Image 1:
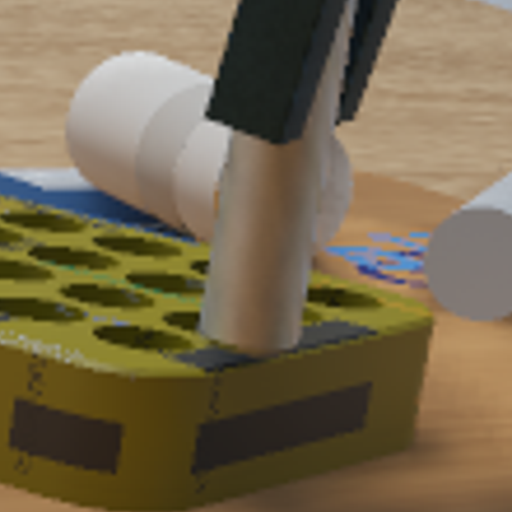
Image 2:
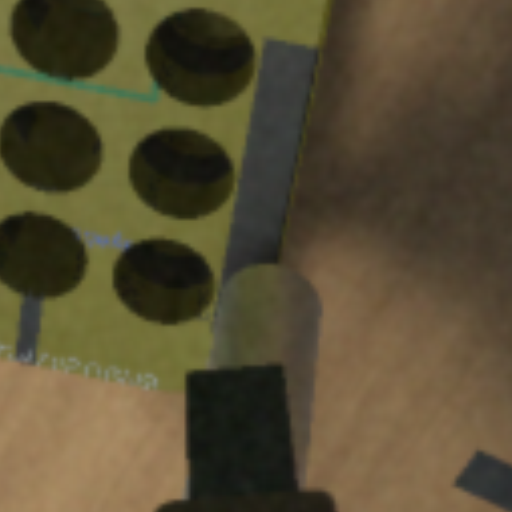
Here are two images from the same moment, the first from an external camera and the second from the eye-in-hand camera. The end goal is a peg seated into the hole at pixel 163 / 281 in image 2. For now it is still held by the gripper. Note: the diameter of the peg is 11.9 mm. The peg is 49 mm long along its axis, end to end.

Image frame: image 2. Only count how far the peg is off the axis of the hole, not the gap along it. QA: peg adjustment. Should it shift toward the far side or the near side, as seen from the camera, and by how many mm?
Far side, 2.3 mm
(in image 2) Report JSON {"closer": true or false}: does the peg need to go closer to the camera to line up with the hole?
{"closer": false}
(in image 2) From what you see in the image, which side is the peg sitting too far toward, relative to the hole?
The right
